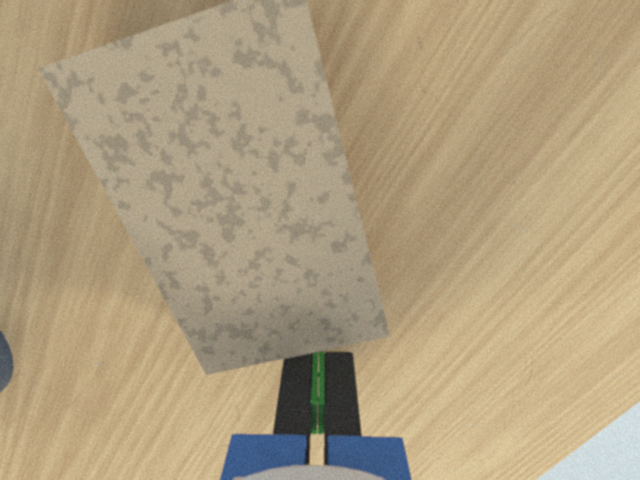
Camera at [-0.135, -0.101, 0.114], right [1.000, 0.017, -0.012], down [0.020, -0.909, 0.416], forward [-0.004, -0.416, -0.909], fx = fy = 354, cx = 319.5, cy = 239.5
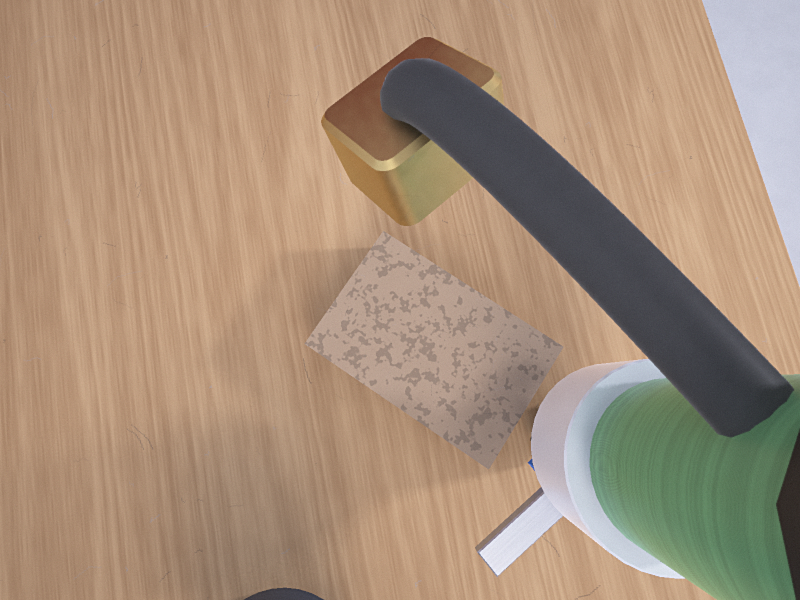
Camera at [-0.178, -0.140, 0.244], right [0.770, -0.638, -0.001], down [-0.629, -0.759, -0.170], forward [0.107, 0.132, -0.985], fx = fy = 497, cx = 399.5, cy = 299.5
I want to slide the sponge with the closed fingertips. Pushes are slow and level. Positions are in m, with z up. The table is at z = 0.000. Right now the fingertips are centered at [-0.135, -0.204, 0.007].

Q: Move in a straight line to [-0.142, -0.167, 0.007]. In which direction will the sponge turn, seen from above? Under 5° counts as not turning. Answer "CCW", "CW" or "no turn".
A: no turn

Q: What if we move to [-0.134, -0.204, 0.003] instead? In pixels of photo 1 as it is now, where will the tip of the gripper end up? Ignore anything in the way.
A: [321, 357]

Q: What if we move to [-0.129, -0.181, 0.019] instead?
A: [336, 337]
